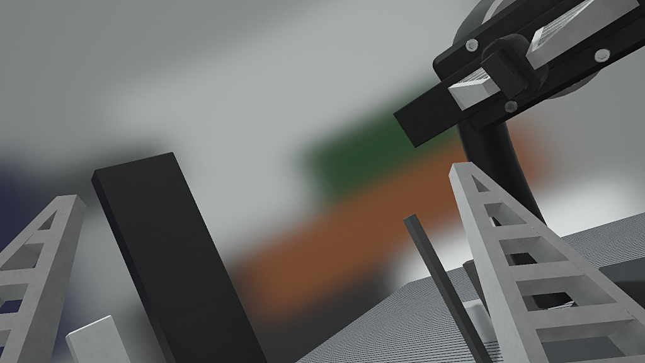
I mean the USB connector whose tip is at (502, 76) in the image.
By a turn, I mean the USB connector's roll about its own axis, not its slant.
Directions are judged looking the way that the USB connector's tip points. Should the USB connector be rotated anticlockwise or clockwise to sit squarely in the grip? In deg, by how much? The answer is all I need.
7° anticlockwise
